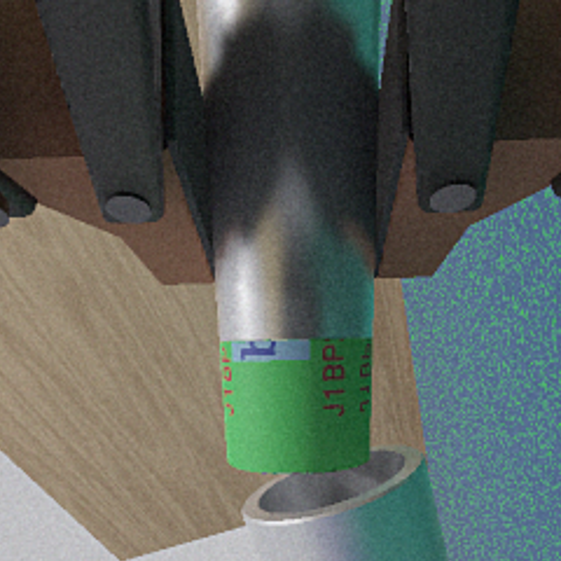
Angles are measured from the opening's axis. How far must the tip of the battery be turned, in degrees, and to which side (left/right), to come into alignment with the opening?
17 degrees, right

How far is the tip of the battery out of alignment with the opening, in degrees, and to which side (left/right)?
17 degrees, left

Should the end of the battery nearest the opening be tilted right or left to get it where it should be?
right

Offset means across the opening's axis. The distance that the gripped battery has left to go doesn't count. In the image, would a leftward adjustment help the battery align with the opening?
No

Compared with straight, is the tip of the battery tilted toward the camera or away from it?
The tip is tilted 3° toward the camera.

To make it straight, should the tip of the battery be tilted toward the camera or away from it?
The tip should be tilted 3° away from the camera.
